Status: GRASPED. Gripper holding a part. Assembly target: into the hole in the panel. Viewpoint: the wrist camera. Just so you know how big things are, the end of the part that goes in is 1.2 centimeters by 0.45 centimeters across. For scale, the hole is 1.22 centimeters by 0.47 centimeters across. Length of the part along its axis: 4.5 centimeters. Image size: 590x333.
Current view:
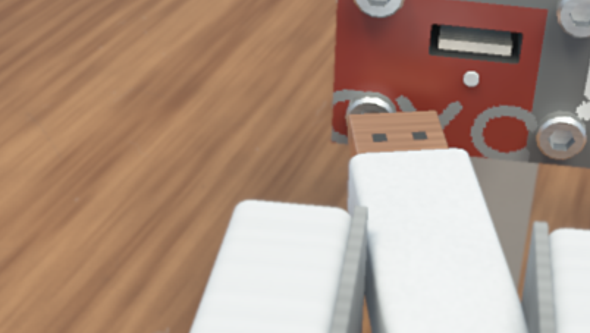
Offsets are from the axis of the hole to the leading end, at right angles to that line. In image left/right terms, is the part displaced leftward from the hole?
Yes
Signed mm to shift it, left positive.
-10 mm
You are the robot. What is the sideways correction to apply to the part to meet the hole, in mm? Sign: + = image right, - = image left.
+10 mm
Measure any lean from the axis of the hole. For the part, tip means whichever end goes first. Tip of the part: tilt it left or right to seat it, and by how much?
Right by 14°
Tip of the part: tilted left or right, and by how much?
Left by 14°
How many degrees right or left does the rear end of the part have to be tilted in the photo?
14° left.
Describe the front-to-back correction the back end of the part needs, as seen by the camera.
Leaning toward the camera
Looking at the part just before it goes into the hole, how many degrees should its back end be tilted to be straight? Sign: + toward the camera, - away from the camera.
+4°
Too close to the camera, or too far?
Too far.
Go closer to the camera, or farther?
Closer.
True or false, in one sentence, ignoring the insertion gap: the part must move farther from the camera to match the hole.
False, it must not move farther from the camera.
